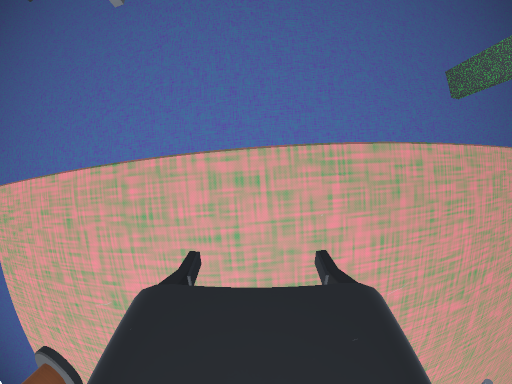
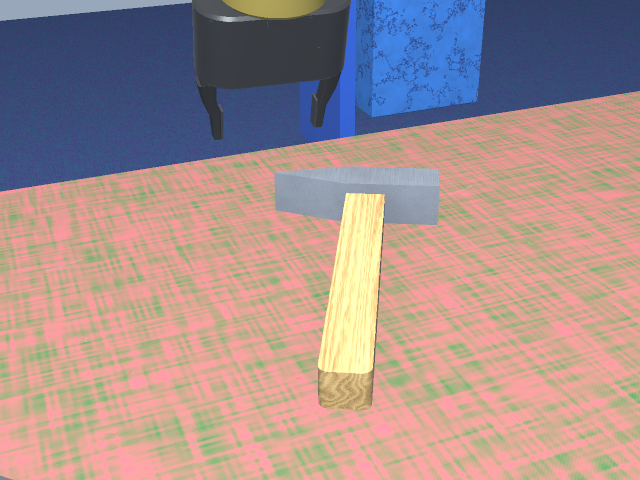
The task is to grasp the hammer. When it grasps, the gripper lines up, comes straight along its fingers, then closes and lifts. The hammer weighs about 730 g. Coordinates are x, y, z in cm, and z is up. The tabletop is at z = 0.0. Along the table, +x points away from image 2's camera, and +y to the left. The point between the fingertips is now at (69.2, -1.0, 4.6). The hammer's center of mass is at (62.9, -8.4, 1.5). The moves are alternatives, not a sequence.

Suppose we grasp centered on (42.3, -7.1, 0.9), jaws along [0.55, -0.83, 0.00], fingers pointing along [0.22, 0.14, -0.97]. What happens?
It slips out as the fingers close.

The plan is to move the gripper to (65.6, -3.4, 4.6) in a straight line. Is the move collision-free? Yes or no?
Yes

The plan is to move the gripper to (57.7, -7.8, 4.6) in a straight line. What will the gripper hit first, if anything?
Nothing

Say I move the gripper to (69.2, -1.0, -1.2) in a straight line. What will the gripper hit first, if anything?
The table

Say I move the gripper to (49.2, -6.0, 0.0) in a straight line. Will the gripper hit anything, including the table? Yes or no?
Yes
